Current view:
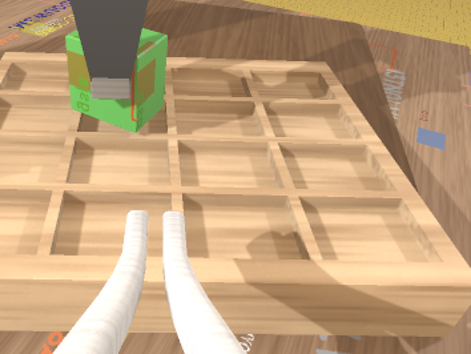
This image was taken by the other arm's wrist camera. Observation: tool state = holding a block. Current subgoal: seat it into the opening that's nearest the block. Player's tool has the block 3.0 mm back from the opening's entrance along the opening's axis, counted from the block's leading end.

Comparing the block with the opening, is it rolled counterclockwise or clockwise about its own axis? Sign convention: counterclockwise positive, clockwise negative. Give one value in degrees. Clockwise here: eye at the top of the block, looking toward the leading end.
-30

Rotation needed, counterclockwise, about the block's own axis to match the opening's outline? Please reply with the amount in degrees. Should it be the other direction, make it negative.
30

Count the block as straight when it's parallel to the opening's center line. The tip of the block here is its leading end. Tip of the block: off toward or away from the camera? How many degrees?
Away, 2°

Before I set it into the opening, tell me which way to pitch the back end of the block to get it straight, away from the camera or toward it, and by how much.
Away from the camera by 2°

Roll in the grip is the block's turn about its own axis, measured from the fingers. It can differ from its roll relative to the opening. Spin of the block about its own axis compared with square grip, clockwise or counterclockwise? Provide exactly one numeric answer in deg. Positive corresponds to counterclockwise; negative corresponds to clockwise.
-30

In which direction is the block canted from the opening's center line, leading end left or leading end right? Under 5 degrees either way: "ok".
ok

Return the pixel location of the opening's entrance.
(124, 114)

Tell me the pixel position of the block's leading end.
(117, 108)

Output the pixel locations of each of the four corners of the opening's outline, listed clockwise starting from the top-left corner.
(84, 96), (165, 98), (167, 134), (77, 131)

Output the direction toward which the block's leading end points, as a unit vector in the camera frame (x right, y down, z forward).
[-0.04, 0.79, 0.61]

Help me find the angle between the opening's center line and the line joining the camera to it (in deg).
57 degrees

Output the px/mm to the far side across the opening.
1.1

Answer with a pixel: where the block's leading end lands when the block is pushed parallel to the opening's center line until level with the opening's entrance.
(117, 114)

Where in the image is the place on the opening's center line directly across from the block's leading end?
(124, 108)

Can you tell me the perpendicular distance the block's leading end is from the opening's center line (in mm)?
3.0 mm
